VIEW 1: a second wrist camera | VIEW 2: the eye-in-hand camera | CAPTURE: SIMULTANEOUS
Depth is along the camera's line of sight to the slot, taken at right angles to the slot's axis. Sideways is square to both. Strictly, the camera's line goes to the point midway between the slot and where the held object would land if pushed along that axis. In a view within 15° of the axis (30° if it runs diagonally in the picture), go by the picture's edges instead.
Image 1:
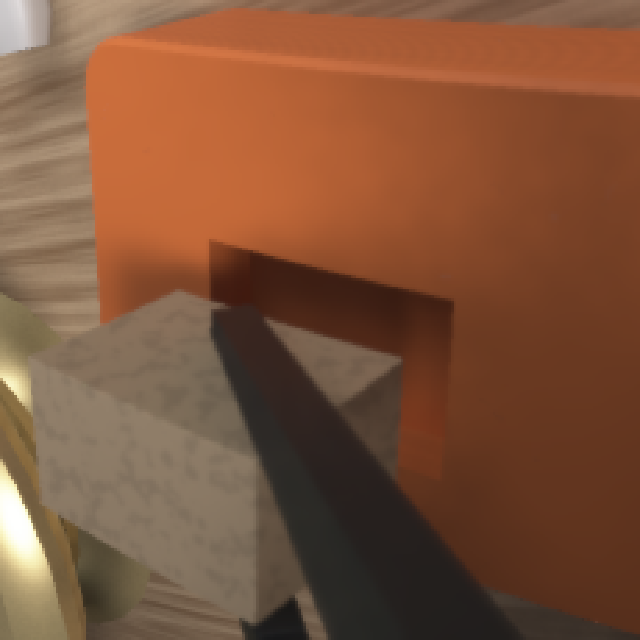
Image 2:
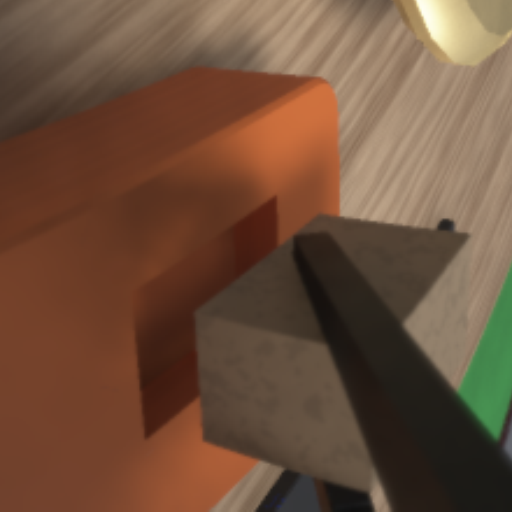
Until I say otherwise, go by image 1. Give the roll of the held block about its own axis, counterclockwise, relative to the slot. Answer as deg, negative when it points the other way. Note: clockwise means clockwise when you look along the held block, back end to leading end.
0.0
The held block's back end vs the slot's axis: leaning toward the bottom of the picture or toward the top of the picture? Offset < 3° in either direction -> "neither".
neither
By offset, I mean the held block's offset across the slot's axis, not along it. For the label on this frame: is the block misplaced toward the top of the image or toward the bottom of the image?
Bottom
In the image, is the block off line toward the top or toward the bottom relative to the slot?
Toward the bottom
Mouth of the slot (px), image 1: [320, 357]
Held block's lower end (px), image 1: [282, 399]
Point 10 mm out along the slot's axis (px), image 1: [269, 389]
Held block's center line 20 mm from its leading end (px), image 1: [162, 472]
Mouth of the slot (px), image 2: [216, 312]
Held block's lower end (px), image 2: [265, 322]
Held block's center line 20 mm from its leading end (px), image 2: [399, 351]
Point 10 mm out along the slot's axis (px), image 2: [275, 327]
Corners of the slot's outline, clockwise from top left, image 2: [130, 292], [276, 194], [280, 325], [145, 440]
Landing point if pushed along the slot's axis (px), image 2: [211, 308]
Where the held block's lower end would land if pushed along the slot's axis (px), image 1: [328, 369]
